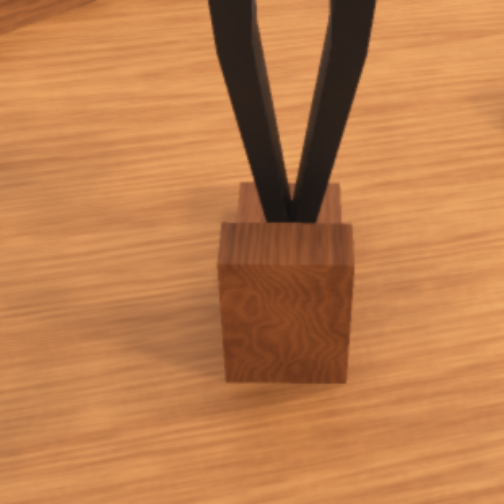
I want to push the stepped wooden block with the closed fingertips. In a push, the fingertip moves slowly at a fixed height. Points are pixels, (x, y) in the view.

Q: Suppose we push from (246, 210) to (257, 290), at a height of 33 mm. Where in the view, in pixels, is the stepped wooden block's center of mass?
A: (287, 280)

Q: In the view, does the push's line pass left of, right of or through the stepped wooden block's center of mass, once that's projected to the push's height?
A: Left of it

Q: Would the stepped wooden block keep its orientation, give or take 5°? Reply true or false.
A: false
